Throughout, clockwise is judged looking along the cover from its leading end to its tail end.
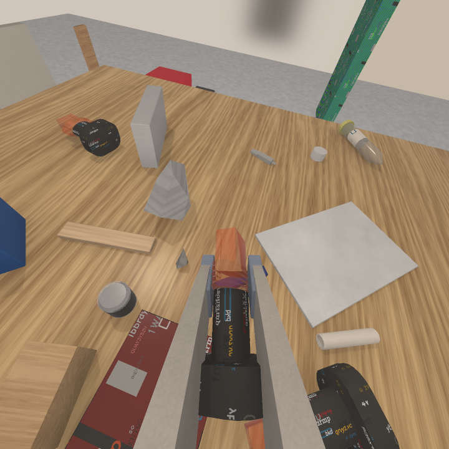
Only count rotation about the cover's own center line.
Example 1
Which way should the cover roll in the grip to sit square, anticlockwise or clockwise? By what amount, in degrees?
anticlockwise, 17°
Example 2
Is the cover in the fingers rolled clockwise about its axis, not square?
yes
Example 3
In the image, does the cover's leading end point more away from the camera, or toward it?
away
